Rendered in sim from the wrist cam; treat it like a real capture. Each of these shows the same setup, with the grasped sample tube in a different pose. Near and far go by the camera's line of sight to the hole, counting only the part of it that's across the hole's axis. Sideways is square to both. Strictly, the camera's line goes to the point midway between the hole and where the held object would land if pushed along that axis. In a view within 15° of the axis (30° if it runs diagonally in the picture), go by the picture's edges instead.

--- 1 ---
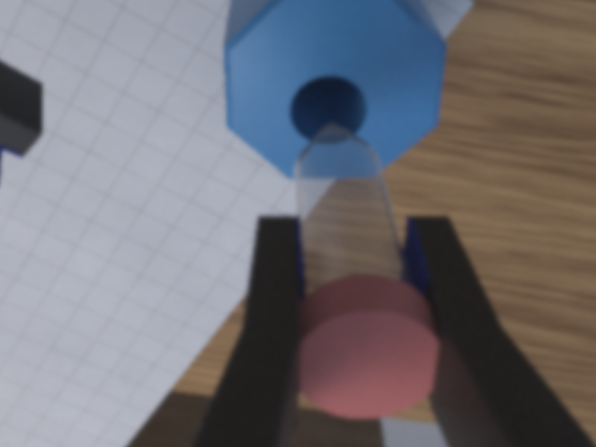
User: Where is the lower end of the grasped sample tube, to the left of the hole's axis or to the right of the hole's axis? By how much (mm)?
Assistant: 0.0 mm

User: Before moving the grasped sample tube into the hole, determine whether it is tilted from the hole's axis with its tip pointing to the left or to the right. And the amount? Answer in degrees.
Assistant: 0 degrees

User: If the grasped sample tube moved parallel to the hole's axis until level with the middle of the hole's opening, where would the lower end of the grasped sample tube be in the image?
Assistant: (328, 111)

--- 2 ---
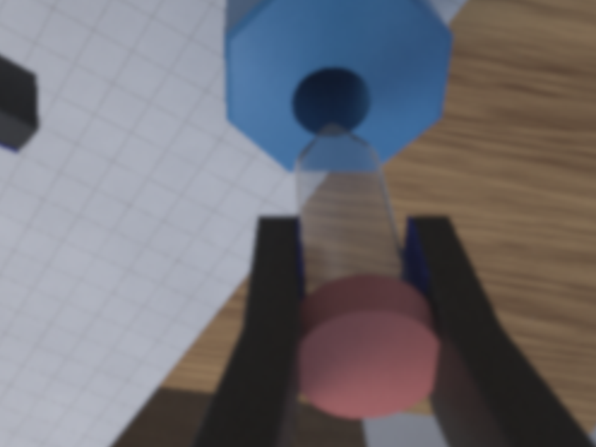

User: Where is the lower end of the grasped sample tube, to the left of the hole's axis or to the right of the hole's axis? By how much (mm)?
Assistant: Left, 1.6 mm

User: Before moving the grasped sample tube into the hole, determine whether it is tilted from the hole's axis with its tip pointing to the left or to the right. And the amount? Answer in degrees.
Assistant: Right, 2 degrees

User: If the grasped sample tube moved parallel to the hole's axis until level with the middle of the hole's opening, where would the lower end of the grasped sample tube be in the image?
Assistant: (328, 116)

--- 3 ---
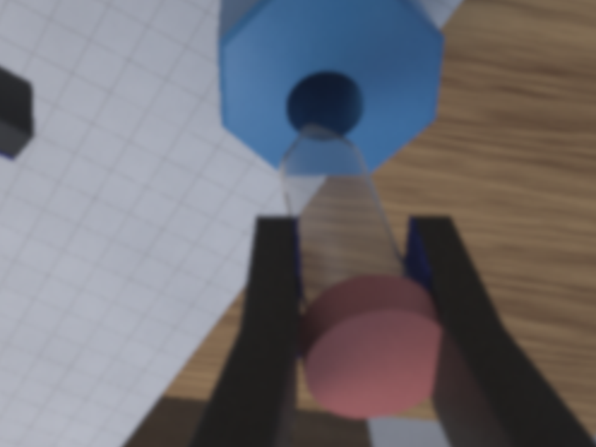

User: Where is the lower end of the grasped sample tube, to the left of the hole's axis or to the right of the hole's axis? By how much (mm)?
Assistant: Left, 5.1 mm

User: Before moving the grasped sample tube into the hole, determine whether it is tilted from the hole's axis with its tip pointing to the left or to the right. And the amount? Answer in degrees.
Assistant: Left, 3 degrees

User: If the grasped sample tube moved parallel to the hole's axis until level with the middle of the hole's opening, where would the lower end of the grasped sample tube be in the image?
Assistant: (307, 115)

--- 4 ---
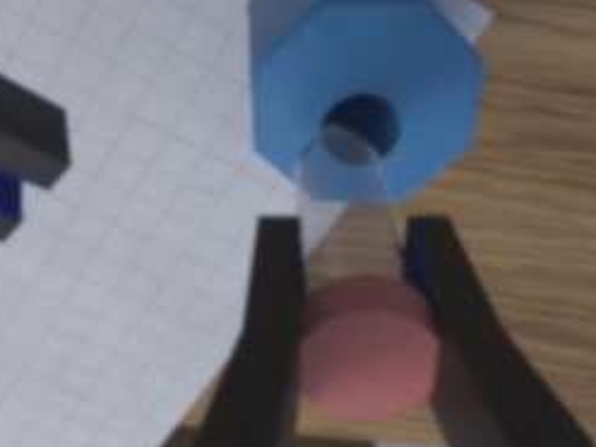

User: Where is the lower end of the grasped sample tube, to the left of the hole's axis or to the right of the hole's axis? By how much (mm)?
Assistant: Left, 7.4 mm

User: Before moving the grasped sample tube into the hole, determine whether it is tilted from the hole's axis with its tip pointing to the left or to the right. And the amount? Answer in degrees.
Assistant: Right, 3 degrees

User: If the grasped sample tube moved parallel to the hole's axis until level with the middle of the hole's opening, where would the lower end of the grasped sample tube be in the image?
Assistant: (330, 129)

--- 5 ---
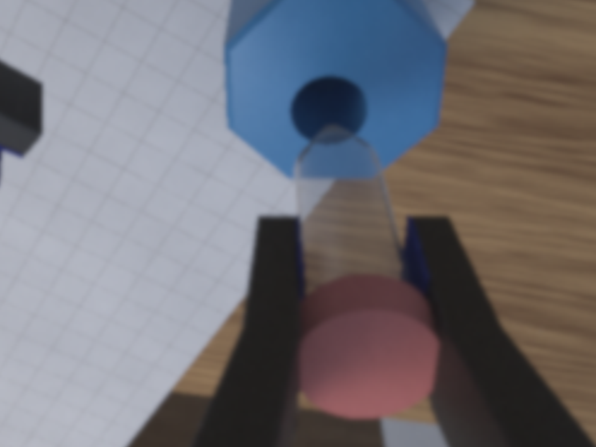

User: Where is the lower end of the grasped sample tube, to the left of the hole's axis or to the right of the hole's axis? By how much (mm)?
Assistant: Left, 0.2 mm

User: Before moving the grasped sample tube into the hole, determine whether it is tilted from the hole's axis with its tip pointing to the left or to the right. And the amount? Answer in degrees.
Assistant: 0 degrees

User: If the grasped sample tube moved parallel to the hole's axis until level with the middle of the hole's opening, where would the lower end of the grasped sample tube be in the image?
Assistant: (328, 112)

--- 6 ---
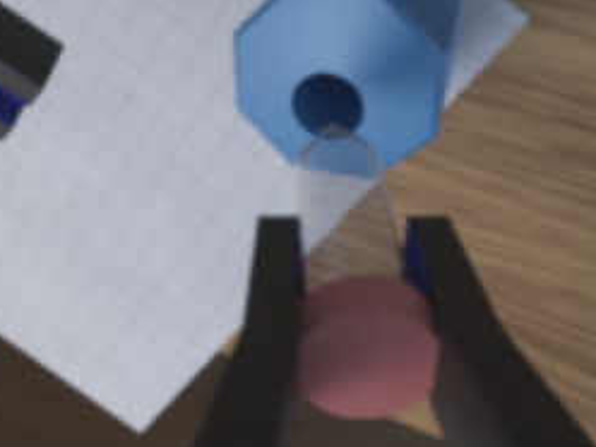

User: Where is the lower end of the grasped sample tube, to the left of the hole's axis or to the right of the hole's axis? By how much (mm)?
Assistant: Right, 4.2 mm

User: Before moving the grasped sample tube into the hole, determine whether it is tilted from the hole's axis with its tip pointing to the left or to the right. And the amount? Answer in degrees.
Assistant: Left, 16 degrees

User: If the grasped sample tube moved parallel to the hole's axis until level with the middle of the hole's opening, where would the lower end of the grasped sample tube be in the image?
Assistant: (345, 103)

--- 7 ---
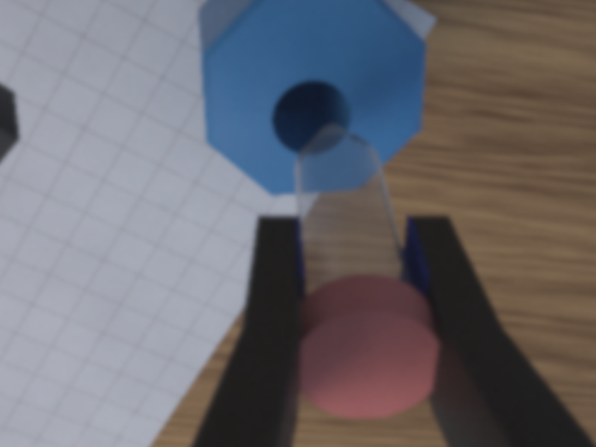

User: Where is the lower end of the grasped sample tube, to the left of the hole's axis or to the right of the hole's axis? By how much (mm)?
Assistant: Right, 3.1 mm

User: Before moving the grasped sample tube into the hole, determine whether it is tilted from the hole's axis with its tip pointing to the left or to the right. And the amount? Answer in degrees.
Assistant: Right, 9 degrees

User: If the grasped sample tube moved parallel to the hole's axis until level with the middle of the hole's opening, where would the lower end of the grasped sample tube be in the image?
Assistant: (327, 123)
